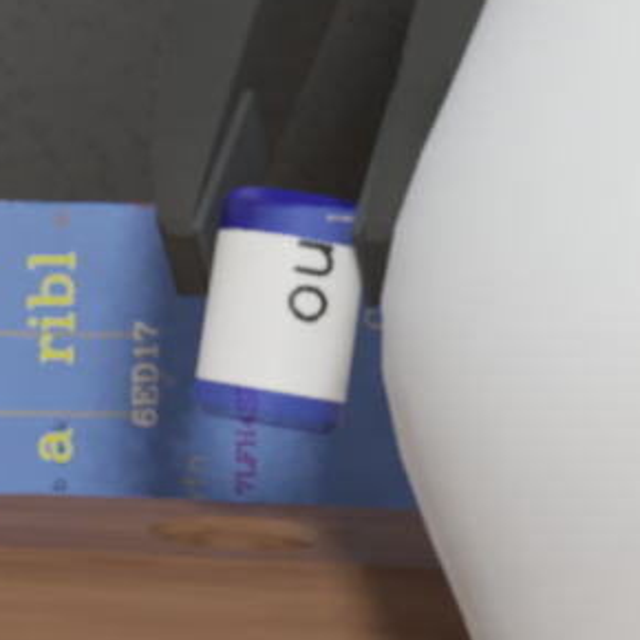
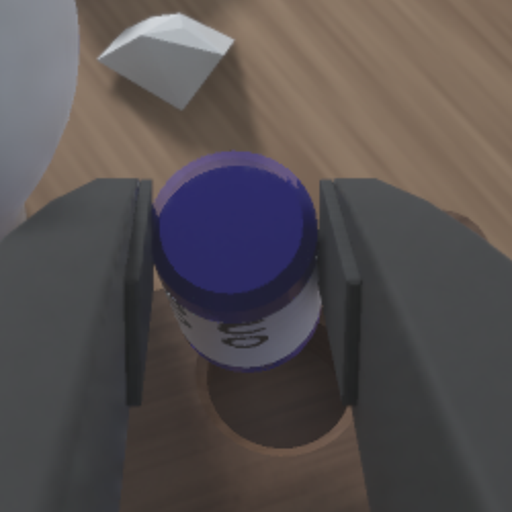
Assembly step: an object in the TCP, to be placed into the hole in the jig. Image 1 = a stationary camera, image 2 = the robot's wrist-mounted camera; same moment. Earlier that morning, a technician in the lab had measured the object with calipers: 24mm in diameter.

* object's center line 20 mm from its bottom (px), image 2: [240, 264]
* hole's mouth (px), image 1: [237, 532]
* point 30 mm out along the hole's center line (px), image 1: [239, 352]

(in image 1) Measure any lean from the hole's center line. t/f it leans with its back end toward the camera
false

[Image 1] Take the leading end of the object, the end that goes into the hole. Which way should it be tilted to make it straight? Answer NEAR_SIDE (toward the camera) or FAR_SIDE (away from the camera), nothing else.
FAR_SIDE

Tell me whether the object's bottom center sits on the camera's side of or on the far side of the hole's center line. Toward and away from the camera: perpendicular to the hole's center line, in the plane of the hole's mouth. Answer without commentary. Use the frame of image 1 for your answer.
camera's side
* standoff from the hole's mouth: 19 mm
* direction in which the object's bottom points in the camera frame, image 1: [-0.17, 0.98, -0.11]
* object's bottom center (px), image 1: [265, 423]
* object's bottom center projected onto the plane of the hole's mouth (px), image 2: [246, 349]
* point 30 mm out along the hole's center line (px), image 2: [289, 298]

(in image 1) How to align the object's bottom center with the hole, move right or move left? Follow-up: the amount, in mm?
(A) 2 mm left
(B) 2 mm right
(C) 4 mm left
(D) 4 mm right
C
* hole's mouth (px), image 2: [280, 372]
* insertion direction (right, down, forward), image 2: [0.00, 0.56, 0.83]
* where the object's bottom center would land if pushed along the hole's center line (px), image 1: [264, 540]
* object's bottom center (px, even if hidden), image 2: [249, 303]

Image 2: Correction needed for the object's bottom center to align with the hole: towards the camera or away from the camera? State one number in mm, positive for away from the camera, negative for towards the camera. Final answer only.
-4
